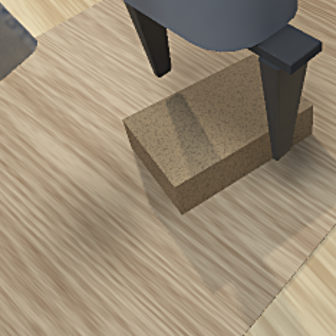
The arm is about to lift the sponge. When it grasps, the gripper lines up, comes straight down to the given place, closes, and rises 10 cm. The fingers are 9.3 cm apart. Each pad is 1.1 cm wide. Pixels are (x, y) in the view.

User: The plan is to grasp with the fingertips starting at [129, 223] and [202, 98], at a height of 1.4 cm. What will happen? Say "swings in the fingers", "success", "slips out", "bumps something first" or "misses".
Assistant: bumps something first
